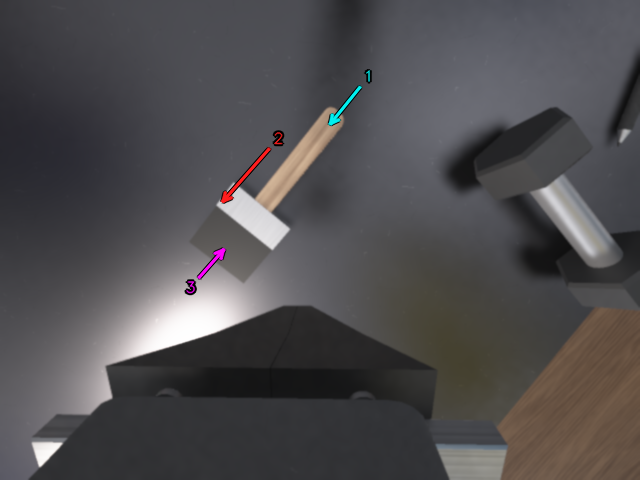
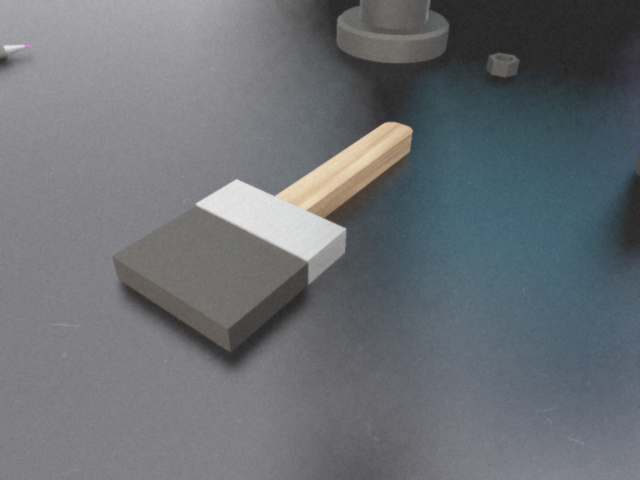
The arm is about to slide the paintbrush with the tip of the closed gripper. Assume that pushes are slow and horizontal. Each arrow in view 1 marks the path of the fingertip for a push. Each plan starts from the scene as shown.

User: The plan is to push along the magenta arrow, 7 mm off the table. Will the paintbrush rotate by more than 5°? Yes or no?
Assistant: No

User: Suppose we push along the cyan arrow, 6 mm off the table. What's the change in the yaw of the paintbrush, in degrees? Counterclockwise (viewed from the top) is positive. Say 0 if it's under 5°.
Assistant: 0
